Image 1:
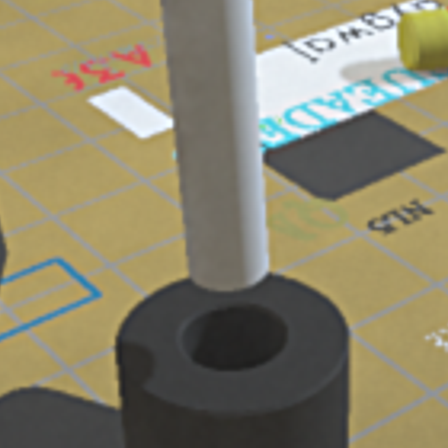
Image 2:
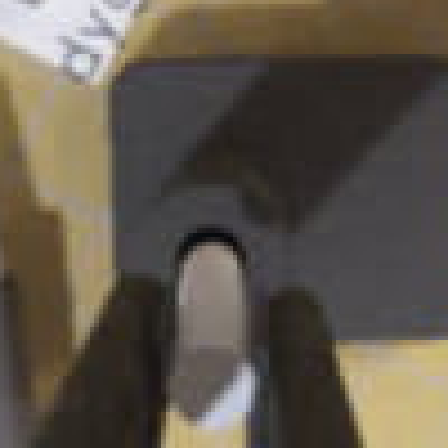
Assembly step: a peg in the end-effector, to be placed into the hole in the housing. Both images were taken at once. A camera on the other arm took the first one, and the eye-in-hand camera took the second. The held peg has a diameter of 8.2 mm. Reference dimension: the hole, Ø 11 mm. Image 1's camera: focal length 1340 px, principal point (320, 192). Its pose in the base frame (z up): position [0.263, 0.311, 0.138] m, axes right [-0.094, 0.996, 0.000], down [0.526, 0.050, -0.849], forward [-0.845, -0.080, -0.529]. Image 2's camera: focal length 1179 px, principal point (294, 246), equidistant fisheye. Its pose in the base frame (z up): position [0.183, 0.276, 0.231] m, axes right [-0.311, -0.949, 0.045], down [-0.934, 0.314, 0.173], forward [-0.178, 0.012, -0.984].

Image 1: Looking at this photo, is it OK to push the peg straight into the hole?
Yes. It's lined up and straight, so guide it straight in.
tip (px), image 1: (228, 266)
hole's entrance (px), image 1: (232, 335)
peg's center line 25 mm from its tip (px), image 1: (210, 45)
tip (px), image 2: (211, 271)
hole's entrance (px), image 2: (211, 261)
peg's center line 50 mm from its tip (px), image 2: (211, 352)
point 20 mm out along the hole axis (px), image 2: (208, 287)
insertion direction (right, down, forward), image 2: [-0.04, -0.17, 0.98]
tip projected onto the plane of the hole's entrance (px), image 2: (212, 261)
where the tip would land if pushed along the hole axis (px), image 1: (231, 335)
